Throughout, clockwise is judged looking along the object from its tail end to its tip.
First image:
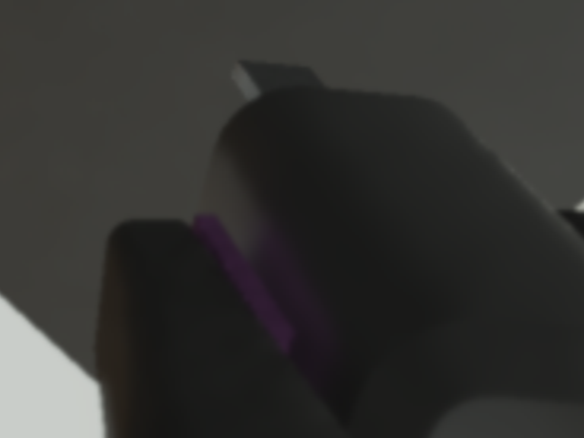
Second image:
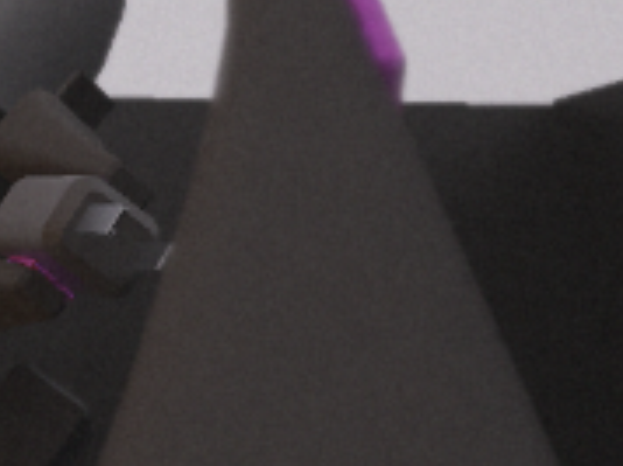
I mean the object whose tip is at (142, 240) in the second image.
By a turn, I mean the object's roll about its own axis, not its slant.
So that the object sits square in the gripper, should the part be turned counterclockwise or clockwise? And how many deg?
6° counterclockwise
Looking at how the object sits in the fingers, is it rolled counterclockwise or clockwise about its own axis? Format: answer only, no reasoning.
Clockwise
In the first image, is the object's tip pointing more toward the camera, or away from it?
Away
